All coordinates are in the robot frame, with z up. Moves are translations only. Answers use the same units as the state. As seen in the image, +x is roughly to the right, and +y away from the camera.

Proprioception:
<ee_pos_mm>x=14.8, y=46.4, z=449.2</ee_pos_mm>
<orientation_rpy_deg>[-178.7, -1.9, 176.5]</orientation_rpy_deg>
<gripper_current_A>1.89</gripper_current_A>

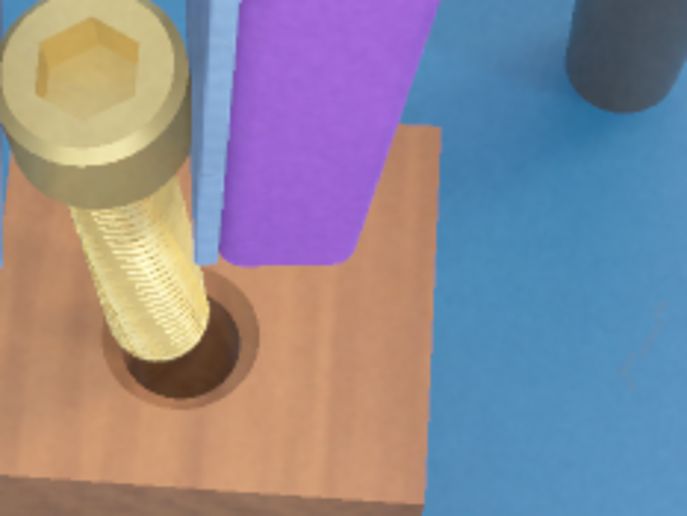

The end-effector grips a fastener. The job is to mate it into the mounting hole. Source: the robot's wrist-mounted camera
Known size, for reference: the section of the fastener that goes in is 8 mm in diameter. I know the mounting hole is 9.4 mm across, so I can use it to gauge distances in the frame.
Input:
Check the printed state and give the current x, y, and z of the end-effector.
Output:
x=14.8, y=46.4, z=449.2
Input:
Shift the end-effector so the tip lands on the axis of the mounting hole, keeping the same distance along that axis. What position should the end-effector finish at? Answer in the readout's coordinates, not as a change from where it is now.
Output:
x=16.3, y=44.8, z=449.2
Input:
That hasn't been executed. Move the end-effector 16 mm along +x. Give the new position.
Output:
x=30.8, y=46.4, z=449.2
